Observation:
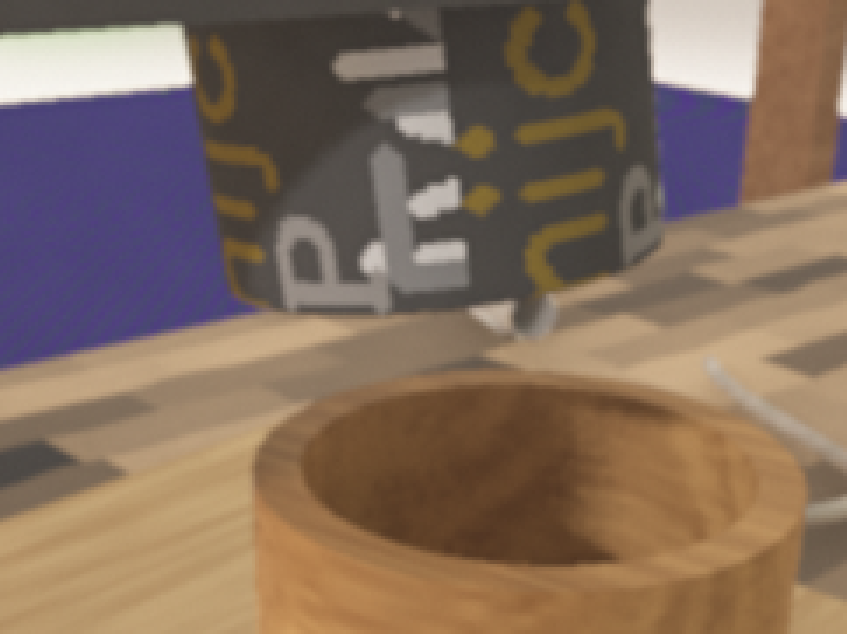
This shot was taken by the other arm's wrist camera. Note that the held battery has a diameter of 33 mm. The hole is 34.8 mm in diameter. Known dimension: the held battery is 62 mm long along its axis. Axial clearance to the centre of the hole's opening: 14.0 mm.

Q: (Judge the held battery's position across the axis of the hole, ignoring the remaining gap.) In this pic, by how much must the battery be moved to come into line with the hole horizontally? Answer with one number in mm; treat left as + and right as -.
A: -6.9 mm
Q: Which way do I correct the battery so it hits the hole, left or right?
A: right
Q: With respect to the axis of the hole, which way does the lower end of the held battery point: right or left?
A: Right
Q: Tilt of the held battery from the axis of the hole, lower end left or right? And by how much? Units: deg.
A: Right, 8 degrees
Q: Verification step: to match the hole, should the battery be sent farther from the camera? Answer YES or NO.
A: NO
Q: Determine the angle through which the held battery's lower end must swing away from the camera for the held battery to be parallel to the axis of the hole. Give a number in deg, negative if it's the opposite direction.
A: +2
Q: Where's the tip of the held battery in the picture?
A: (446, 259)
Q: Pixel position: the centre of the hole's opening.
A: (530, 462)
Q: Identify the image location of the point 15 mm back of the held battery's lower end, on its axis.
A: (422, 53)
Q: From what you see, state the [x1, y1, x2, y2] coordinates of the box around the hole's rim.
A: [300, 383, 759, 566]
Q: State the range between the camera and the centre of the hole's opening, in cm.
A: 11.1 cm
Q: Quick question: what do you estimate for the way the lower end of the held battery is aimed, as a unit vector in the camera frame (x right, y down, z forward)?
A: [0.10, 0.92, 0.39]
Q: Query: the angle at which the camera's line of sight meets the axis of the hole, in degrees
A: 67 degrees
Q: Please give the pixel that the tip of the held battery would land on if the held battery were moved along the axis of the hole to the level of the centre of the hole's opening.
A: (442, 430)
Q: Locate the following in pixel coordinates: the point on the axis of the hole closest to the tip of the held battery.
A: (539, 284)
